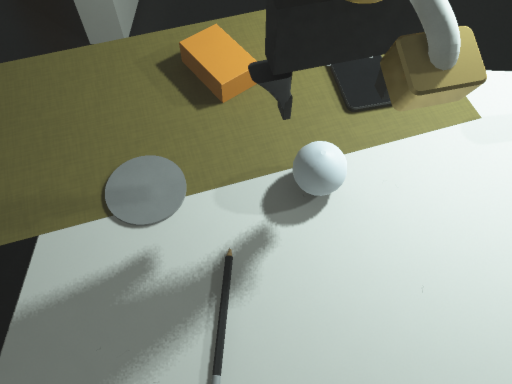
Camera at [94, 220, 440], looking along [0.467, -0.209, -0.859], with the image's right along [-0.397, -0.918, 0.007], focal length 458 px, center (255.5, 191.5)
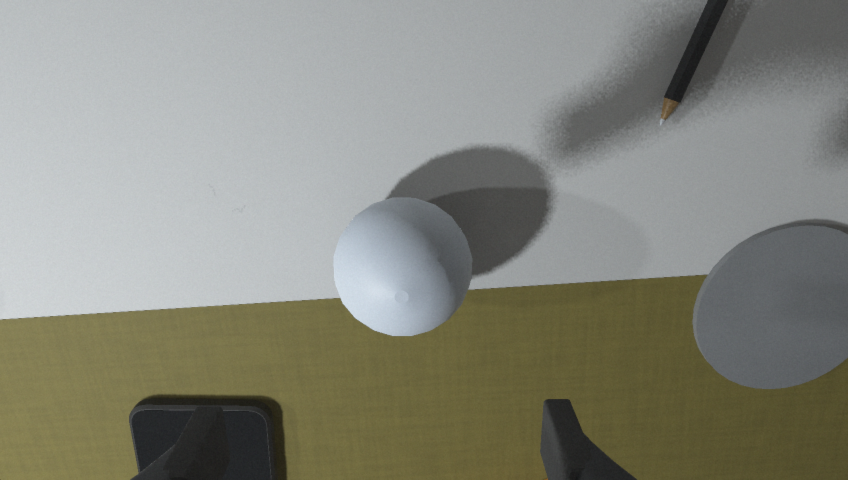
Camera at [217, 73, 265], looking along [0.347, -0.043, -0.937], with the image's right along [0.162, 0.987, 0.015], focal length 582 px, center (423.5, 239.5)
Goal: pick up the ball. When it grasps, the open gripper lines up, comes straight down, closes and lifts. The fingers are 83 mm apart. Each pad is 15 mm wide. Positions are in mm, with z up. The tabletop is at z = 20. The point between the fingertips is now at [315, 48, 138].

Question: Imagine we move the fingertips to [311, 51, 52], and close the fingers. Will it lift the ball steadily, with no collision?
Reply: Yes

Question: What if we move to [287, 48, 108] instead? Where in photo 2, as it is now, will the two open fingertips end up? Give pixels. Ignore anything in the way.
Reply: [231, 289] and [512, 284]

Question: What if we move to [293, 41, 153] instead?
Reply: [150, 400] and [515, 392]

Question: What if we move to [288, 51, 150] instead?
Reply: [189, 370] and [552, 362]

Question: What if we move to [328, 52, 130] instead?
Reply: [262, 450] and [554, 444]

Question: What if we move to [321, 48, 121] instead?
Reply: [250, 411] and [531, 405]

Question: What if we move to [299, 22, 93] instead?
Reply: [176, 316] and [429, 311]
